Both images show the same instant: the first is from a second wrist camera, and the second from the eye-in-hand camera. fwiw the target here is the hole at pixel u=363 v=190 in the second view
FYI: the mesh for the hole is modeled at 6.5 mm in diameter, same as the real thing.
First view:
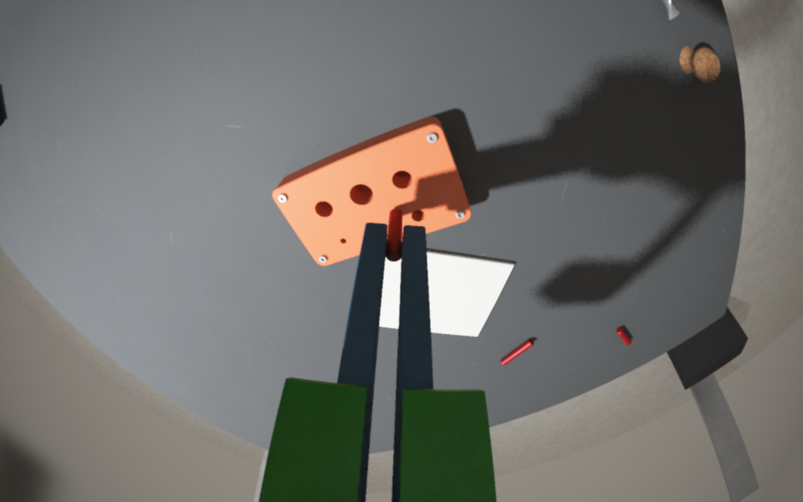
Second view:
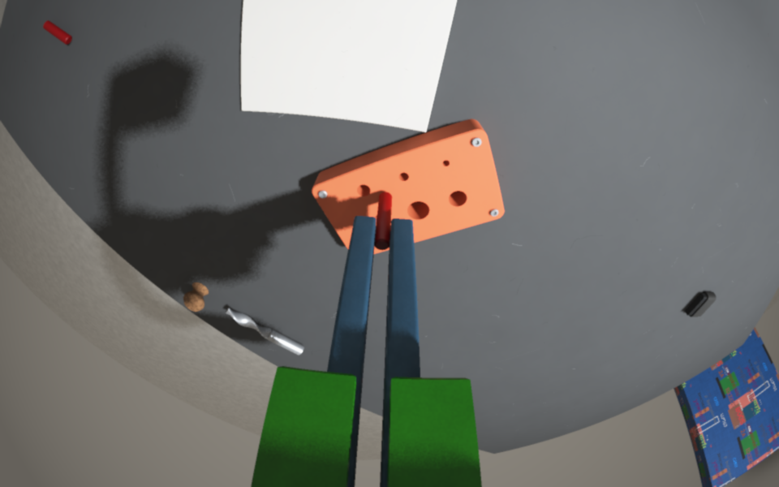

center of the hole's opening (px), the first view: (418, 215)
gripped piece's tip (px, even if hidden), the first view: (396, 213)
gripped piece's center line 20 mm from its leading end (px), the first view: (394, 236)
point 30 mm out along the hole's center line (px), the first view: (419, 254)
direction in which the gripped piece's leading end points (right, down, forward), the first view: [0.01, -0.58, 0.81]
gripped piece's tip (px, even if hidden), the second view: (385, 196)
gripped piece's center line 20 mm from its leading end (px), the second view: (383, 223)
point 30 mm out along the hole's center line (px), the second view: (356, 229)
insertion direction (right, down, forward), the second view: [0.03, -0.66, 0.75]
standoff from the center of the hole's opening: 1.7 mm
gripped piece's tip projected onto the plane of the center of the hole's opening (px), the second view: (385, 194)
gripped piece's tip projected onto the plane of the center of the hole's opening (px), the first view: (396, 211)
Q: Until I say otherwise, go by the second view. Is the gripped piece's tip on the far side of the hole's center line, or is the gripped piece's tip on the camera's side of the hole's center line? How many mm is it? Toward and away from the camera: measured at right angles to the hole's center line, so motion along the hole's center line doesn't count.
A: 0.7 mm to the far side
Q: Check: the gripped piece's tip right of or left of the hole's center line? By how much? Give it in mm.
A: 10.7 mm right
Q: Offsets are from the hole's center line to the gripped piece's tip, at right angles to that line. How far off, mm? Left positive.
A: -10.7 mm
